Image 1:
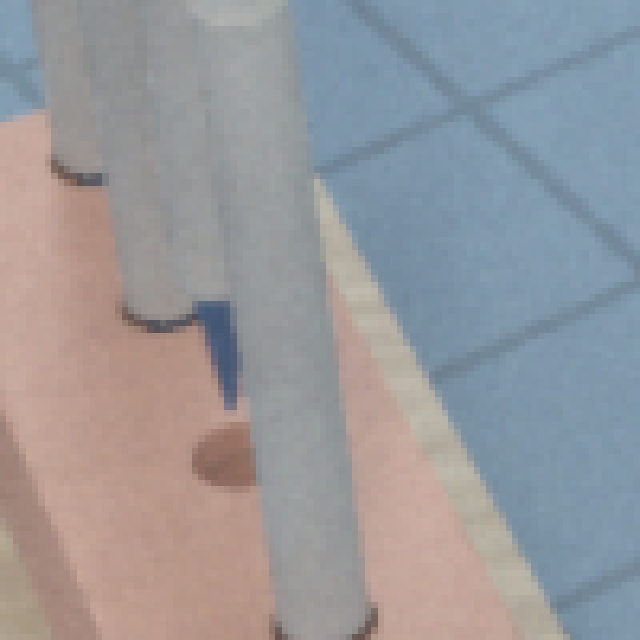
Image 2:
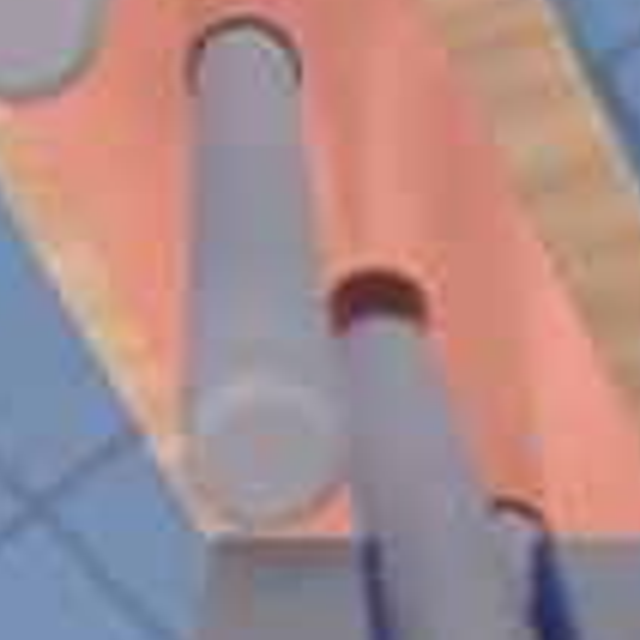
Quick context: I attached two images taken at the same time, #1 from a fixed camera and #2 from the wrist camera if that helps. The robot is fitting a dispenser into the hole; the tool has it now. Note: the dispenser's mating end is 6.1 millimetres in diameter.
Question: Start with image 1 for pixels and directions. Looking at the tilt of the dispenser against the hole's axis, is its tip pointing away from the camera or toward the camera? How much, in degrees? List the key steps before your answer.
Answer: Tip at (231, 408)
30 mm back along its center line: (204, 161)
If it were straight, that would be at (198, 178)
The difference has a component of 17.4 px away from the camera
At about 6.07 px/mm, that's 17.4 / 6.07 = 2.9 mm
Its back end leans asin(2.9 / 30) = 6° that way, so its tip points toward the camera
Answer: toward, 6°

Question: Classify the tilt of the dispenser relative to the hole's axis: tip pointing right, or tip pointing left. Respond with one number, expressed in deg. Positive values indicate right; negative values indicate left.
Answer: -2

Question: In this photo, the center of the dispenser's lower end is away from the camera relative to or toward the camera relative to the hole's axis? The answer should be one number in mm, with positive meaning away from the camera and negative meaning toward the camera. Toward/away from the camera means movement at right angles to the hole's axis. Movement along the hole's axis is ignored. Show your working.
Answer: Image 1: tip at (231, 408), hole at (243, 455)
Image 2: tip at (367, 312), hole at (376, 319)
Let g be the gap along the axis, d the offset away from image 1's camera, and s the offset to the right in image 1
s ≈ -0.5 mm
In image 1 it looks 5.0 mm out along the axis: 0.76 g + 0.65 d = 5.0
In image 2 it looks -0.8 mm out along the axis: 0.39 g - 0.92 d - 0.06 s = -0.8
Solving: g = 4.3 mm, d = 2.7 mm
Answer: 2.7

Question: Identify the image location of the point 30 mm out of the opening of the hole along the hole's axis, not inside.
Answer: (210, 227)

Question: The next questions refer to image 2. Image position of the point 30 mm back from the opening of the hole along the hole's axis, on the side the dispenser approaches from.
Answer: (405, 462)

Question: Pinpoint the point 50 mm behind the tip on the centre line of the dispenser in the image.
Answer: (424, 524)

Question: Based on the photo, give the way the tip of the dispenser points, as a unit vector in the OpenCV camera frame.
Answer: [-0.02, -0.20, 0.98]

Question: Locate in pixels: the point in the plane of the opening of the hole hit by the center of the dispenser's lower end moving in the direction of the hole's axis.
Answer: (364, 295)

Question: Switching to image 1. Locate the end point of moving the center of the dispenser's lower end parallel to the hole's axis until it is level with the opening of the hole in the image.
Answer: (236, 439)

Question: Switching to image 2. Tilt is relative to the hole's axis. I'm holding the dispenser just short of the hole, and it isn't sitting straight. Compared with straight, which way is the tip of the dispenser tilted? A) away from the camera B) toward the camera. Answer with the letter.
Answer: A

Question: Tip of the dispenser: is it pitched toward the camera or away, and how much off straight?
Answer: Away, 6°
